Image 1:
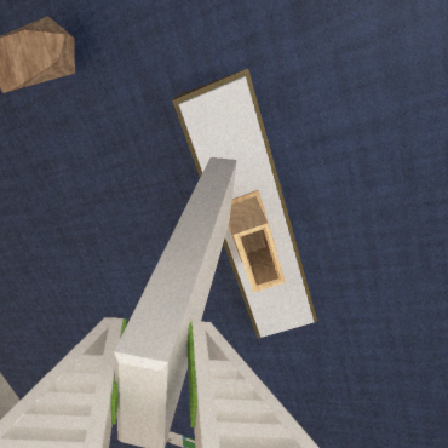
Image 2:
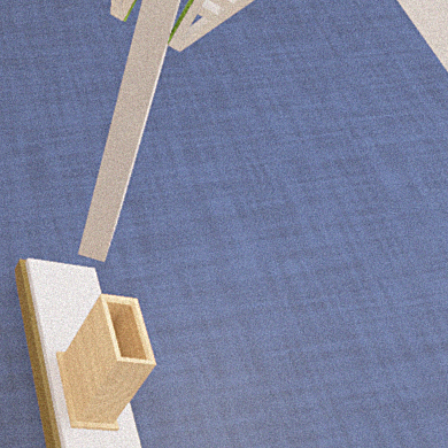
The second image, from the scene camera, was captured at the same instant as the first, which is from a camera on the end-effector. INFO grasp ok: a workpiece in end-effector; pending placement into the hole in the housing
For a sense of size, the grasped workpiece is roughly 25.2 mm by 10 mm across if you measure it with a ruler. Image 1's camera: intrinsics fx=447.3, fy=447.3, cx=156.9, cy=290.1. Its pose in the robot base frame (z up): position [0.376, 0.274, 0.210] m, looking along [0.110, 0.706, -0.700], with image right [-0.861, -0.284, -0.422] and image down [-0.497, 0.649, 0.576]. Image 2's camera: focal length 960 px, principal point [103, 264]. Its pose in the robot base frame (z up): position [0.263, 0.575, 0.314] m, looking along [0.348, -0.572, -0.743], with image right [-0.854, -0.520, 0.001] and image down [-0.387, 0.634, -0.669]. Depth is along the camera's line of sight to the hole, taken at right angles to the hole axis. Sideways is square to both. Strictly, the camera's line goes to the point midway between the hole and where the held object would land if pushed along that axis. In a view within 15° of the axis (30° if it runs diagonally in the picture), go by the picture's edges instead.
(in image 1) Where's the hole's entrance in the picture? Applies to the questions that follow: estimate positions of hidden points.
[260, 259]

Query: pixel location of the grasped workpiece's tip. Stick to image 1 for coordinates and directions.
[220, 189]

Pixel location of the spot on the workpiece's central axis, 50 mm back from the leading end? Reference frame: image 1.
[197, 251]

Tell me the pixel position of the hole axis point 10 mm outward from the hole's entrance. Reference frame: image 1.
[263, 269]

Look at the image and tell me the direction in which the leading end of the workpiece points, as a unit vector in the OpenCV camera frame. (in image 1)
[0.25, -0.55, 0.79]

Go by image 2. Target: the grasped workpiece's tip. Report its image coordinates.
[98, 237]

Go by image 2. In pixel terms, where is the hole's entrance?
[127, 328]

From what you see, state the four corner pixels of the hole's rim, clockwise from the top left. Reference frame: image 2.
[107, 299], [132, 303], [148, 358], [122, 355]

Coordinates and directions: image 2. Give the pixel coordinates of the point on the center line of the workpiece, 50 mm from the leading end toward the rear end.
[126, 133]

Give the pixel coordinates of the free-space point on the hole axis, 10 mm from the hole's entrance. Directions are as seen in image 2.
[139, 310]

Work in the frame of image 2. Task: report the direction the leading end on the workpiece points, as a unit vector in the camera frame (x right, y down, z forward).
[-0.19, 0.68, 0.71]

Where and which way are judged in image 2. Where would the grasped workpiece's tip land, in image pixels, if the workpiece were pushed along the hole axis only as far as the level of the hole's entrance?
[91, 249]

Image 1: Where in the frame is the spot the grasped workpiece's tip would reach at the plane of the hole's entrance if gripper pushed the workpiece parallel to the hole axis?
[219, 184]

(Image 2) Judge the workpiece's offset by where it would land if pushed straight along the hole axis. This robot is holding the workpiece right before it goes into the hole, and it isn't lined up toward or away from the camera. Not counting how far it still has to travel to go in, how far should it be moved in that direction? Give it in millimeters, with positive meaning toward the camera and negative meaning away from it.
+28 mm

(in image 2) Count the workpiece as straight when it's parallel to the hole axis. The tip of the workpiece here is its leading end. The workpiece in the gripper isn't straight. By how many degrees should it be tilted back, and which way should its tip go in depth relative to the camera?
7°, tip toward the camera

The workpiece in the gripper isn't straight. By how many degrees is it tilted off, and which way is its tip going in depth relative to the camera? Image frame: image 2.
7°, tip away from the camera

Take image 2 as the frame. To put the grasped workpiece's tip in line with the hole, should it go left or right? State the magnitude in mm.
right, 26 mm

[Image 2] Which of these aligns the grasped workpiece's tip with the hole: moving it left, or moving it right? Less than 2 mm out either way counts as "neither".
right

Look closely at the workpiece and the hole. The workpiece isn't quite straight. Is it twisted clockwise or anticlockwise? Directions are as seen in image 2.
clockwise

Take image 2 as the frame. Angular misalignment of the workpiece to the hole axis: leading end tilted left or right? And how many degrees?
right, 10°

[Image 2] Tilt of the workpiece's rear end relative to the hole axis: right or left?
left

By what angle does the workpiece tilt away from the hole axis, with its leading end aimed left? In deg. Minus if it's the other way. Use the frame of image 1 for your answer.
-13
